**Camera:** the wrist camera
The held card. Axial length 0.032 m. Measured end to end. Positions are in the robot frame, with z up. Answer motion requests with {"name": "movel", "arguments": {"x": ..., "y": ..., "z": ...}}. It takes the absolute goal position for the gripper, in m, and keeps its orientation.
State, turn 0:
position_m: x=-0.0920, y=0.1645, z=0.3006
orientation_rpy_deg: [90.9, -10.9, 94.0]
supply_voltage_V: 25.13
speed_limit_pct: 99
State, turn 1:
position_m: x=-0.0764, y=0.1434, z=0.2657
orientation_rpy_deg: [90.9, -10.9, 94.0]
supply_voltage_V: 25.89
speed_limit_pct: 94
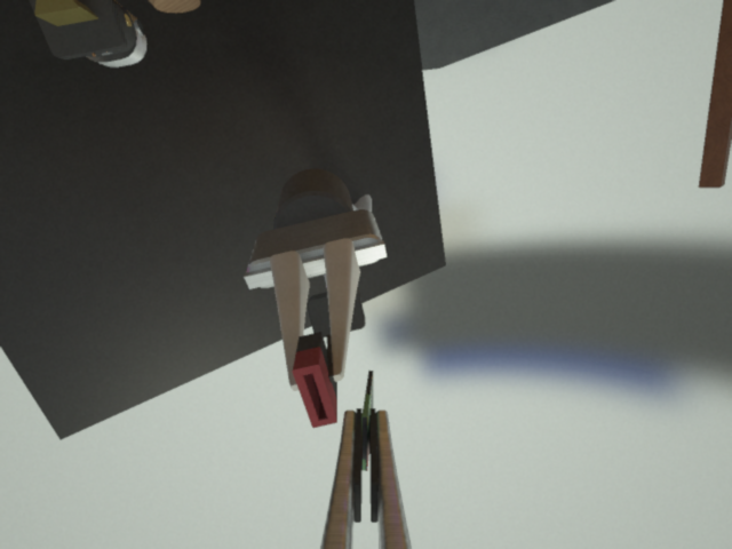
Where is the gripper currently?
x=-0.0764, y=0.1434, z=0.2657
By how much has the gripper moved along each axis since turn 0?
x=0.0156, y=-0.0211, z=-0.0349
